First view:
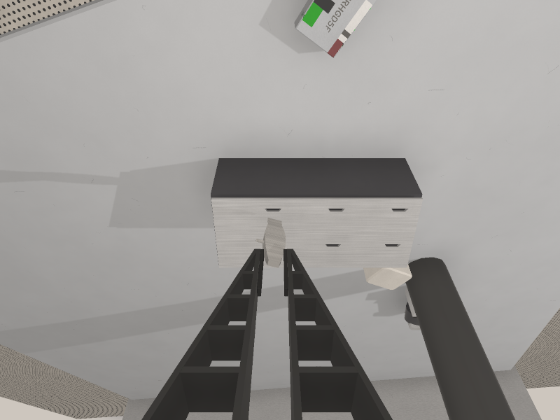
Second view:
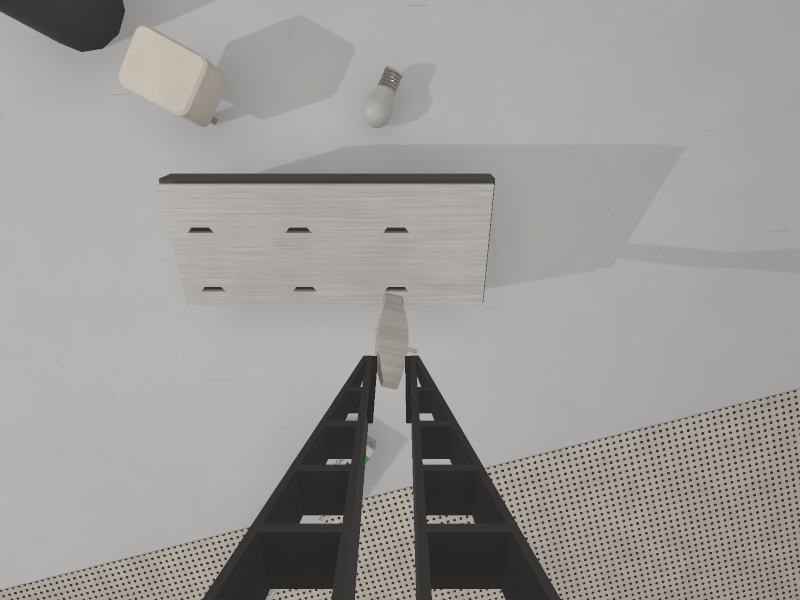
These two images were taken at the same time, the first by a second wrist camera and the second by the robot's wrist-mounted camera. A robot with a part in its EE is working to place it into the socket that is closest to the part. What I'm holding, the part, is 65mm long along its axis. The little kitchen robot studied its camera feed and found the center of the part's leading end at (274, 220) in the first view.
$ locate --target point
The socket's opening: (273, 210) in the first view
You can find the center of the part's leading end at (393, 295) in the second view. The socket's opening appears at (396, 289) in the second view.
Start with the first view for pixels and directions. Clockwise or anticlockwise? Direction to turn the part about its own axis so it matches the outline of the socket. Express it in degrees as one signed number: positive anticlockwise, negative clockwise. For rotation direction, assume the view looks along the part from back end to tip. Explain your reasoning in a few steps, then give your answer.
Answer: Across its tip, its midline runs from (268, 218) to (280, 221)
Matched to the socket, that would run from (267, 220) to (281, 220)
So it's rolled about 15° clockwise
Final answer: +15
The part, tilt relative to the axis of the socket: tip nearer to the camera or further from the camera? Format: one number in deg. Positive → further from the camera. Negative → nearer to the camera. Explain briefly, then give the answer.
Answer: If it were straight, the part would be seen about 29° from end-on
It's seen about 22° from end-on
Its back end leans 29 - 22 = 7° nearer to the camera, so its tip points further from the camera
Final answer: +7
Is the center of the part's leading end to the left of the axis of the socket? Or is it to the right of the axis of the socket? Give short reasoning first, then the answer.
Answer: Tip at (274, 220), socket at (273, 210)
Gap along the axis ≈ 11.8 mm
Pushed straight in, it lands at (274, 212)
Its miss has a component of 1.8 px to the right
Scale that way ≈ 1.27 px/mm
Offset = 1.8 / 1.27 = 1.4 mm
Final answer: right
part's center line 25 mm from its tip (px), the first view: (274, 234)
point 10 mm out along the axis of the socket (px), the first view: (272, 216)
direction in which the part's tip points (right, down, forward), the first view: [-0.01, -0.35, 0.94]
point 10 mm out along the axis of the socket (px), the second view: (396, 297)
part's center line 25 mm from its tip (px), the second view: (392, 324)
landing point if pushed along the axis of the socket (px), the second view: (393, 285)
